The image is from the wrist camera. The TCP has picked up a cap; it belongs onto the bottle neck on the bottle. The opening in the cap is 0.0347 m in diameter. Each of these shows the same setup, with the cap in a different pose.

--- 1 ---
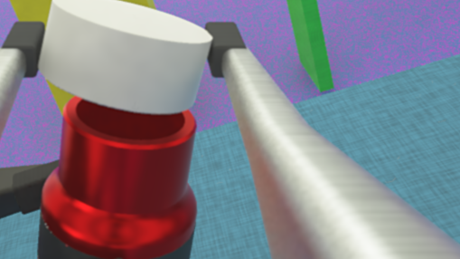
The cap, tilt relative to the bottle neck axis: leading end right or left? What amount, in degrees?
Left, 7.1 degrees
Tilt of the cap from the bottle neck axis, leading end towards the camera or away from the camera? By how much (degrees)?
Towards, 5.8 degrees
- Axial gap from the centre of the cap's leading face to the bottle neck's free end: 8.2 mm

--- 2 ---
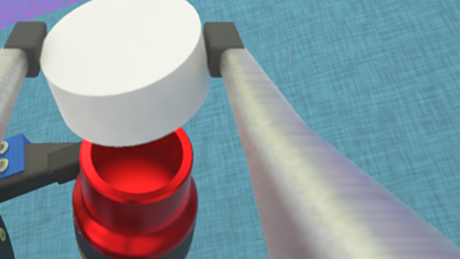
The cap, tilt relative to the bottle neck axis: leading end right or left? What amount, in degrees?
Right, 13.8 degrees
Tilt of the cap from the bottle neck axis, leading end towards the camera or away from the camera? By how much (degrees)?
Towards, 5.3 degrees
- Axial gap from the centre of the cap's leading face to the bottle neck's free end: 30.7 mm

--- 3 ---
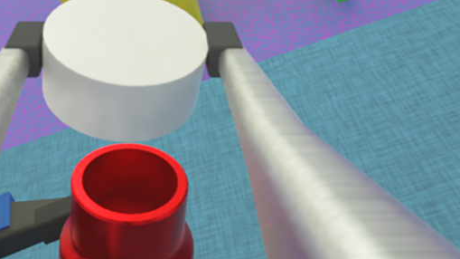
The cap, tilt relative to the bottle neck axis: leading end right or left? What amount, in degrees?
Left, 3.8 degrees
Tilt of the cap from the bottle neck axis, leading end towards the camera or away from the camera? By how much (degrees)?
Away, 6.8 degrees
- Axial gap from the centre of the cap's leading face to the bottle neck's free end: 32.6 mm
